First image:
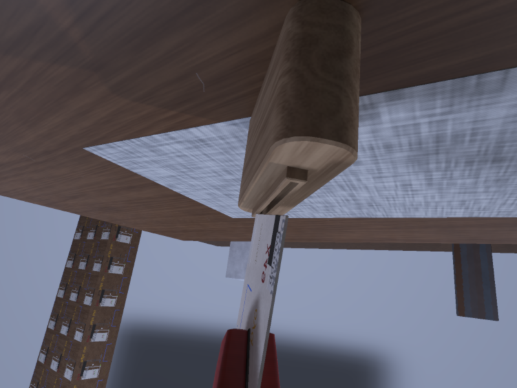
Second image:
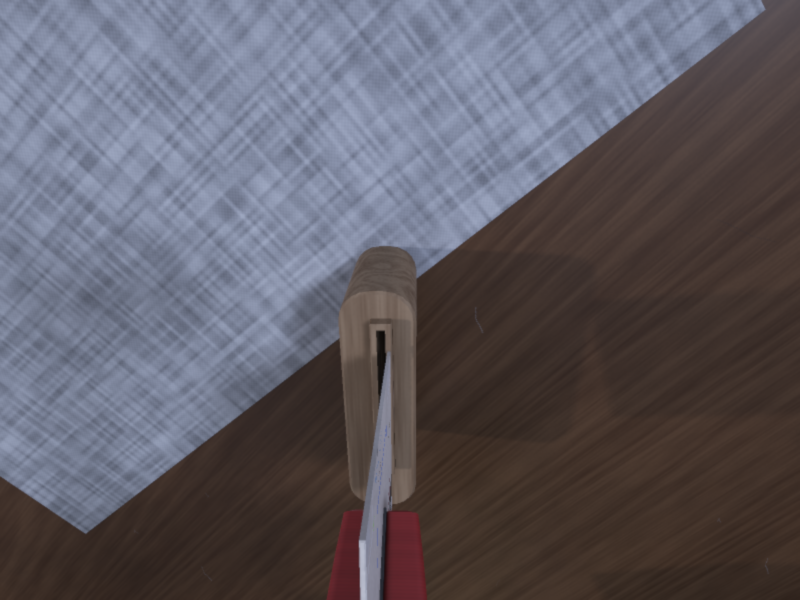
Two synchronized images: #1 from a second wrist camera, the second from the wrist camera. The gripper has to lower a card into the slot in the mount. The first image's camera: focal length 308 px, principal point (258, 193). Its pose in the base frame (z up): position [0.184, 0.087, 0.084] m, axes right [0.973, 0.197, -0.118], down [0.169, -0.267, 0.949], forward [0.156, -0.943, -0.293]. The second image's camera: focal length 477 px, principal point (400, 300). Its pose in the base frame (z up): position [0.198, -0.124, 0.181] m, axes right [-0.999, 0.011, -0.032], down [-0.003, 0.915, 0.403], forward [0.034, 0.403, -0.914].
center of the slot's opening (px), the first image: (273, 203)
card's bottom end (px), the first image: (268, 214)
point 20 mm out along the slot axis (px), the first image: (267, 254)
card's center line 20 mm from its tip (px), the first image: (259, 268)
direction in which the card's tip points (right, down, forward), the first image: [0.17, -0.98, 0.08]
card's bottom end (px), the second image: (389, 431)
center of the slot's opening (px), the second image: (382, 405)
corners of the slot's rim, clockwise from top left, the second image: (376, 330), (385, 330), (388, 471), (380, 471)
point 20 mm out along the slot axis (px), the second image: (378, 447)
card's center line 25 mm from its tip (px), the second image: (386, 473)
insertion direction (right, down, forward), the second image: [0.03, -0.40, 0.91]
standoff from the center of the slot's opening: 6 mm
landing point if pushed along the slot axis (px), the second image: (390, 419)
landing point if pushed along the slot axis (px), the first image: (270, 199)
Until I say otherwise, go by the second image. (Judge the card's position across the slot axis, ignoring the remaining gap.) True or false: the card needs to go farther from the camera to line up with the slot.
False
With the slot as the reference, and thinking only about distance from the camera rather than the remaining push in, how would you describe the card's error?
Further from the camera than the target
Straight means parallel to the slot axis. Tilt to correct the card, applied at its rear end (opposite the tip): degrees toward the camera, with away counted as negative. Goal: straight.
-13°
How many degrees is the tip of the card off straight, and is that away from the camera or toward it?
13°, away from the camera
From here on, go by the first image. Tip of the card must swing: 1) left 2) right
1
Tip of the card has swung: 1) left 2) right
2
